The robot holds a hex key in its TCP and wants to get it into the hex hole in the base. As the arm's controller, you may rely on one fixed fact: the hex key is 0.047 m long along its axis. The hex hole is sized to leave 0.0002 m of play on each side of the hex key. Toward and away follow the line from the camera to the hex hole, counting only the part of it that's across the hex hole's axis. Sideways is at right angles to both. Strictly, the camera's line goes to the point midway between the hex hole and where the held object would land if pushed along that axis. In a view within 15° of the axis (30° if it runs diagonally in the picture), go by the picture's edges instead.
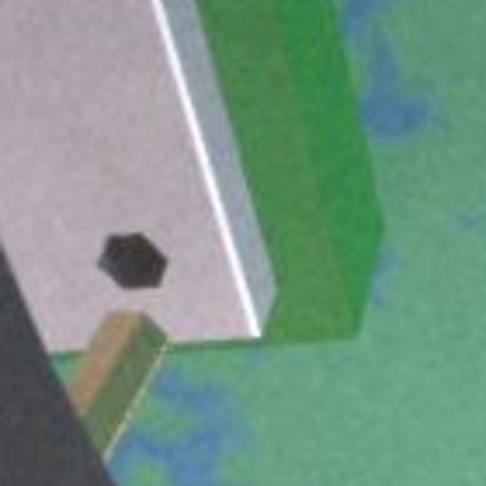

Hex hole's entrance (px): (132, 261)
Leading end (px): (135, 334)
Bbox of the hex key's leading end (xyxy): [101, 309, 169, 359]
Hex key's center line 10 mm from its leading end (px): (93, 408)
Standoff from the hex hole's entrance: 9.1 mm
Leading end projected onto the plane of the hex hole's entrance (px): (161, 278)
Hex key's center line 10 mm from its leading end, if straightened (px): (103, 404)
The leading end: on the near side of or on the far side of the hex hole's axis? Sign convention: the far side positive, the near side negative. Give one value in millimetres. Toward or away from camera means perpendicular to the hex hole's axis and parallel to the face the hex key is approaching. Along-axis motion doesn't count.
0.3
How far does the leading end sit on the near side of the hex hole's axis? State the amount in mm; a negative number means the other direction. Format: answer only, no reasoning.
-0.3
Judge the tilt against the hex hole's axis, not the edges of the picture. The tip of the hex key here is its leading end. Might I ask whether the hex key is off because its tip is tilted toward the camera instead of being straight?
Yes
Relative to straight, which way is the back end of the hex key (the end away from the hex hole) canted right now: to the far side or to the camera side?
Far side
